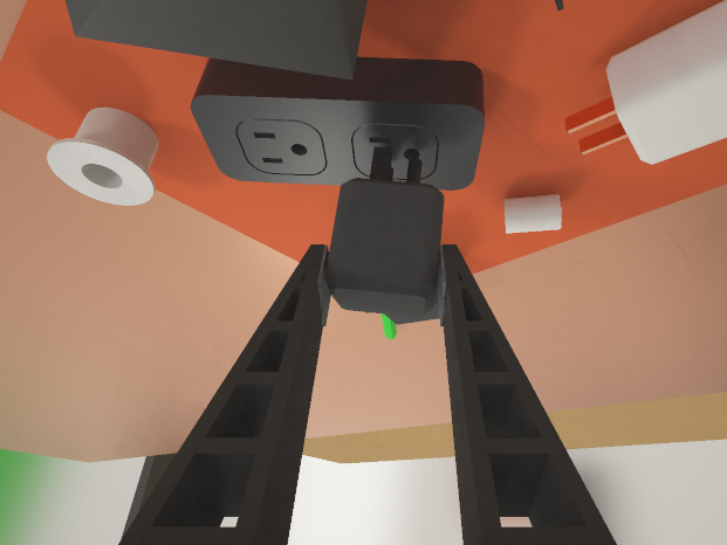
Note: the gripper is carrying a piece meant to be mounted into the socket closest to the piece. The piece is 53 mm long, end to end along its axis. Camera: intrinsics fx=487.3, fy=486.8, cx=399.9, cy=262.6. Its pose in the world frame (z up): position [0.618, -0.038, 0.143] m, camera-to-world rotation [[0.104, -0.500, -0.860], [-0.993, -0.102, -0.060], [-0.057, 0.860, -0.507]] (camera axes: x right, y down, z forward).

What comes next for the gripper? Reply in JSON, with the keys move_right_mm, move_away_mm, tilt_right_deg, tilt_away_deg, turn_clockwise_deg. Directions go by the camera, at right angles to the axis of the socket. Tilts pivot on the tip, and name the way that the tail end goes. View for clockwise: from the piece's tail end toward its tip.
{"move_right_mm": -1.5, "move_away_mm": 0.6, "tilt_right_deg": 2, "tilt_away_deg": -10, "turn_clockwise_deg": 0}
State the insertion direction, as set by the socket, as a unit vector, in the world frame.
[0.00, 0.00, -1.00]
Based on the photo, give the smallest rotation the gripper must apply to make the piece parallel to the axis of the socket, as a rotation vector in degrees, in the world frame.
[2, 10, 0]
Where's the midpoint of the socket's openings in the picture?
[395, 153]
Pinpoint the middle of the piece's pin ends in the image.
[398, 159]
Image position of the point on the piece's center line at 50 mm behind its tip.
[381, 294]
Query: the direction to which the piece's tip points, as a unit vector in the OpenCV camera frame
[0.11, -0.93, 0.36]
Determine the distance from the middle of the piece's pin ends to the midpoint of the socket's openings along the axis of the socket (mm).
3.1 mm
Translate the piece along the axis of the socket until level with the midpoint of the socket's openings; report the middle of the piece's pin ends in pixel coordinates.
[399, 153]
